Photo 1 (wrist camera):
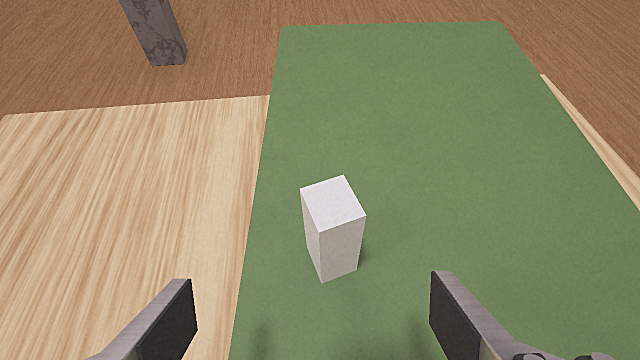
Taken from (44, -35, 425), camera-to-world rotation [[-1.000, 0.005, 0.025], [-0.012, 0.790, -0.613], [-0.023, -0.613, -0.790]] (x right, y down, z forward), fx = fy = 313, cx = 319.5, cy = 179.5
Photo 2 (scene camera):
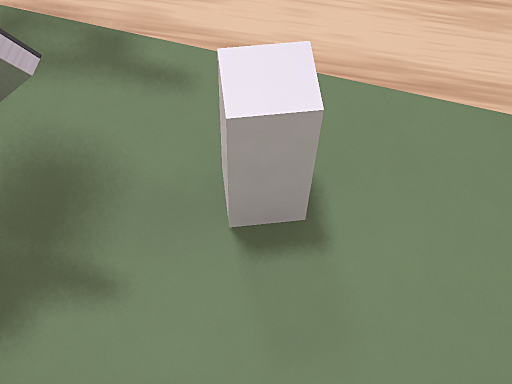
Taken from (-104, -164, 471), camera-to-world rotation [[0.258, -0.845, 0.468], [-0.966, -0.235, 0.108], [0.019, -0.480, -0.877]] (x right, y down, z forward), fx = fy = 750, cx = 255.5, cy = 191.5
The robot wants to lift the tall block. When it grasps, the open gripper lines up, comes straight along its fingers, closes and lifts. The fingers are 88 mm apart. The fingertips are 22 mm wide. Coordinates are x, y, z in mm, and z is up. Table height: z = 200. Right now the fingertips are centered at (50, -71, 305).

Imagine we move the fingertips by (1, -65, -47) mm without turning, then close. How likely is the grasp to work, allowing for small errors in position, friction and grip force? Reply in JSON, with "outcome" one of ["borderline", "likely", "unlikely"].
{"outcome": "likely"}

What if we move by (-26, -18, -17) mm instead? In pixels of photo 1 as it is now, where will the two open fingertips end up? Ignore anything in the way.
(274, 274) and (469, 268)

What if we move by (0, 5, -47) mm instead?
(224, 345) and (407, 339)

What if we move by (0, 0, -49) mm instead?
(228, 333) and (404, 328)

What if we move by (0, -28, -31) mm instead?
(229, 266) and (403, 260)

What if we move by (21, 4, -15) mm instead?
(154, 326) and (370, 320)

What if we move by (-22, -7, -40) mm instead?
(270, 314) and (450, 308)

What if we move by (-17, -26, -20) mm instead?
(257, 259) and (442, 254)

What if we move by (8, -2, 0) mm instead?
(175, 297) and (406, 290)
